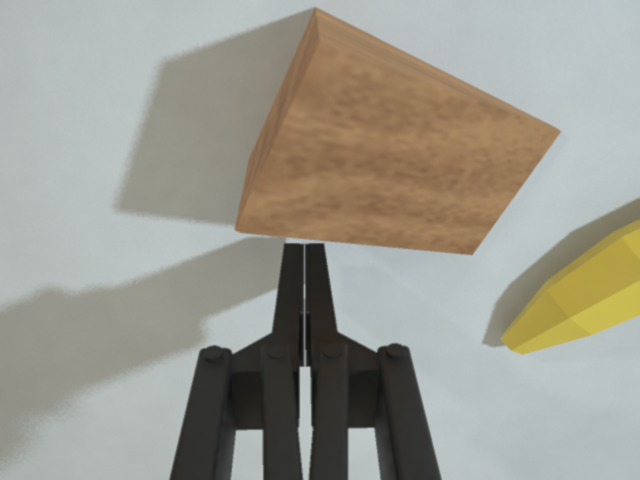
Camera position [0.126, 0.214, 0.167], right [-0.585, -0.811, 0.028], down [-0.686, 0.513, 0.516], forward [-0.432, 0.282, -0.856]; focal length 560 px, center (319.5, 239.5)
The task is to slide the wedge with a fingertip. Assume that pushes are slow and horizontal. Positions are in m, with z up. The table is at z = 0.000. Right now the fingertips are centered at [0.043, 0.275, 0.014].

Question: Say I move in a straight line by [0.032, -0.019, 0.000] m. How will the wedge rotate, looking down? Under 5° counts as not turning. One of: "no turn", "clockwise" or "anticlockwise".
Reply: clockwise
